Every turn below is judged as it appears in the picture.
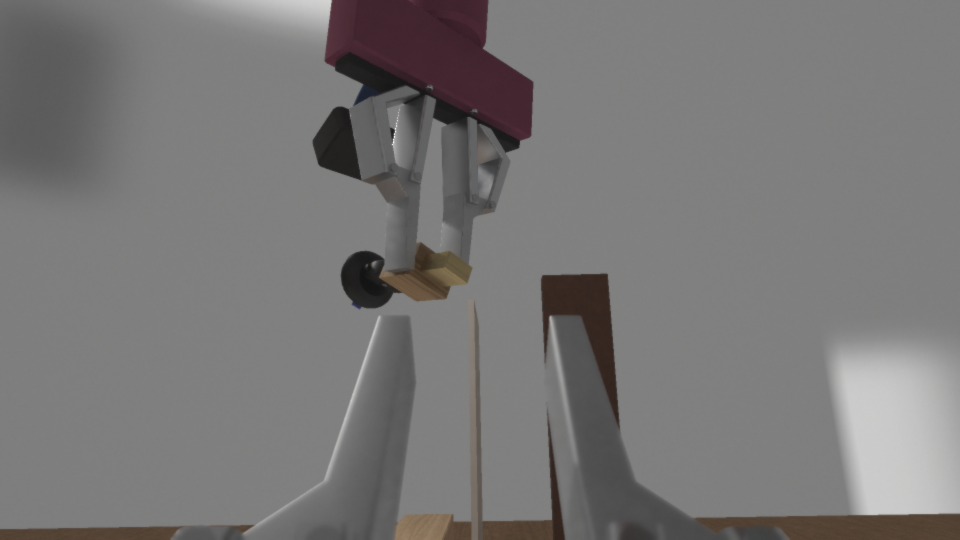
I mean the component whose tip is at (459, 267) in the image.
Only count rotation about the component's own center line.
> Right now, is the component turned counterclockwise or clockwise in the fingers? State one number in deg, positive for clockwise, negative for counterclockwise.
19
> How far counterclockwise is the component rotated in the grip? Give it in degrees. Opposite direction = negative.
-19
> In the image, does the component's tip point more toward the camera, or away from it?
Toward
